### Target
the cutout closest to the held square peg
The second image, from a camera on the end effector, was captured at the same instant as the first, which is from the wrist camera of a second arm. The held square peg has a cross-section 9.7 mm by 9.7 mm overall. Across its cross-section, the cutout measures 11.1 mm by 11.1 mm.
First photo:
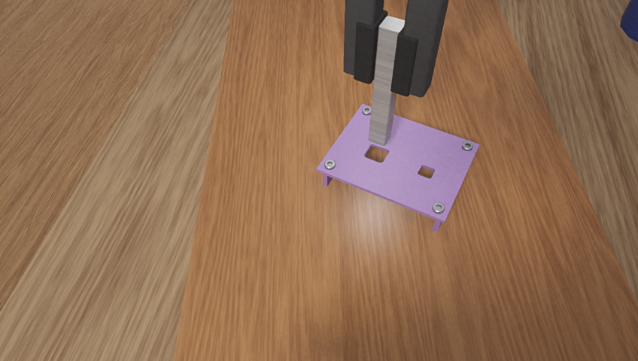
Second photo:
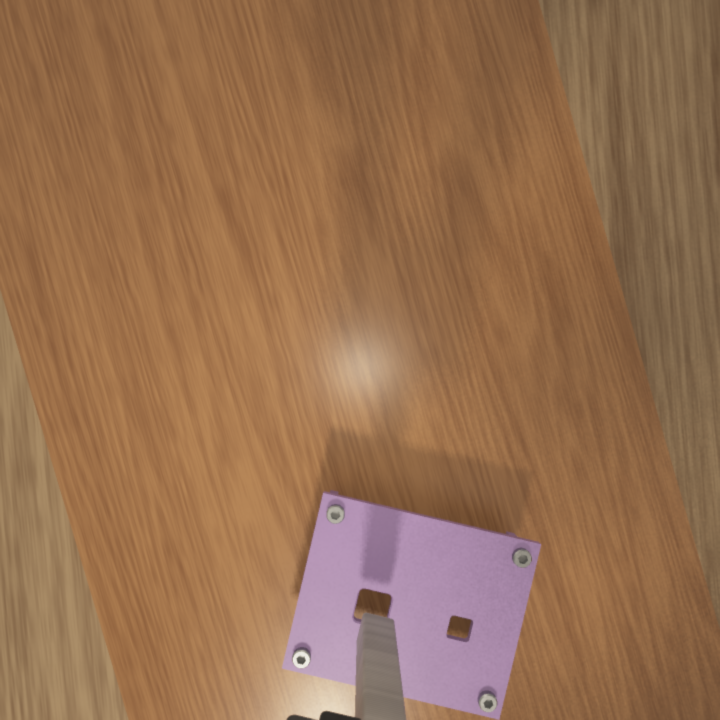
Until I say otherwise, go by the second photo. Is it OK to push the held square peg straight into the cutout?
Yes. It's lined up and straight, so slide it straight in.
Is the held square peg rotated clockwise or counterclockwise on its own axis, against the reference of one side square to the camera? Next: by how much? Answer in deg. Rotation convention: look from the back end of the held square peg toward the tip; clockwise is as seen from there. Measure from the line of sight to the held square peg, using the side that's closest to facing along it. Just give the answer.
Clockwise, 16°
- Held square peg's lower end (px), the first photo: (379, 138)
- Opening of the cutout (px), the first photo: (376, 152)
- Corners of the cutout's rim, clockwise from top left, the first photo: (371, 143), (389, 149), (381, 163), (363, 156)
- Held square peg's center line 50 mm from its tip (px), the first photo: (388, 62)
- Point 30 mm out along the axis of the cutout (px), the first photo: (381, 113)
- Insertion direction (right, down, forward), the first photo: [0.01, 0.63, 0.78]
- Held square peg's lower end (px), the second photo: (375, 631)
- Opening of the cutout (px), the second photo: (372, 608)
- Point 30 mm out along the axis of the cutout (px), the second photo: (375, 674)
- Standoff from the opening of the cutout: 12.1 mm
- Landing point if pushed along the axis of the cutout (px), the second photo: (374, 608)
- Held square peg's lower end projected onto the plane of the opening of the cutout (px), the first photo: (377, 153)
